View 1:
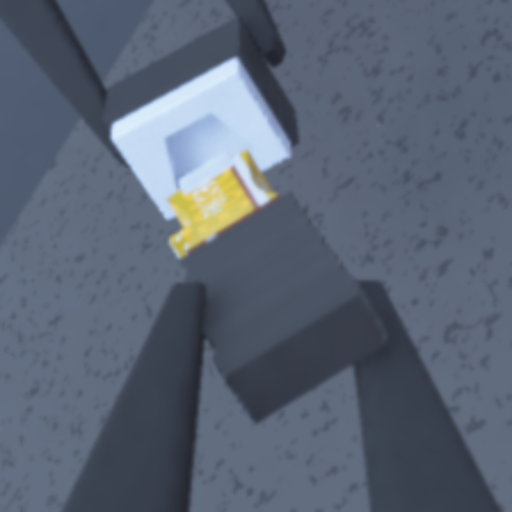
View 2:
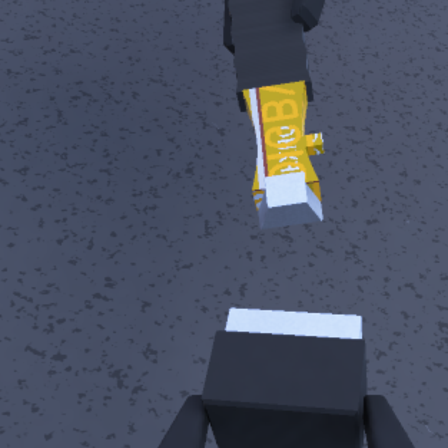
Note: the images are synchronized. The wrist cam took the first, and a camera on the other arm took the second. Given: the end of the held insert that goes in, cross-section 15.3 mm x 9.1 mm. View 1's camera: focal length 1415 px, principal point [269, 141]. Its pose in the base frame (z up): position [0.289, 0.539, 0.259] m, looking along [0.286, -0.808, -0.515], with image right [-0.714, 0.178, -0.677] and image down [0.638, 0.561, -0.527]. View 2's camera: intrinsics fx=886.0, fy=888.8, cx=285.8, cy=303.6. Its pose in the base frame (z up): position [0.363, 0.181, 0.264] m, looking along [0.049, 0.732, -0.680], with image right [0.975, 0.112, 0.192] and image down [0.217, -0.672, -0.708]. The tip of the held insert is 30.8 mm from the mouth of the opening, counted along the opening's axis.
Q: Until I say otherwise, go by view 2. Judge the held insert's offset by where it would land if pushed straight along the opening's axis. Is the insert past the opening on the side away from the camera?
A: No

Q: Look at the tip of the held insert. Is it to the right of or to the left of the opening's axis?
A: Left

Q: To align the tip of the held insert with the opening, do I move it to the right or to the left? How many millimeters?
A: Right, 7 mm

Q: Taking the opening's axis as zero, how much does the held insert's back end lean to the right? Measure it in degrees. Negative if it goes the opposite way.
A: -14

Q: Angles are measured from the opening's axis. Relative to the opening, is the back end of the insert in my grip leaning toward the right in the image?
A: No

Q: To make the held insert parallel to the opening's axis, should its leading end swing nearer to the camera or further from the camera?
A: Nearer

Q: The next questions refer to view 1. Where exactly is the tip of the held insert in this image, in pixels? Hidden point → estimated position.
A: [215, 186]

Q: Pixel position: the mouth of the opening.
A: [201, 147]

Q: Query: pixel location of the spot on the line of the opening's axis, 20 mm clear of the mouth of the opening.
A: [201, 196]

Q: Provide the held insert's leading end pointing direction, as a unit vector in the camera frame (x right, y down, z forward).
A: [-0.16, -0.21, 0.96]

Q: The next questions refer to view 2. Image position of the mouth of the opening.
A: [299, 338]

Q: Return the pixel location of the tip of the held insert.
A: [289, 215]

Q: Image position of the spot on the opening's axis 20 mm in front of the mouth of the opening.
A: [310, 266]

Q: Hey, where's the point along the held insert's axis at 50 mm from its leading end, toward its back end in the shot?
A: [270, 56]

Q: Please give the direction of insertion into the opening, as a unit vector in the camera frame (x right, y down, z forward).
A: [-0.14, 0.81, -0.57]

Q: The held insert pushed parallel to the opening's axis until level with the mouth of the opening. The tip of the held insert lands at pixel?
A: [270, 323]

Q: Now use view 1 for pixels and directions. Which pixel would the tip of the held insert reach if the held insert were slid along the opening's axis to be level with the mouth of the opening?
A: [214, 112]
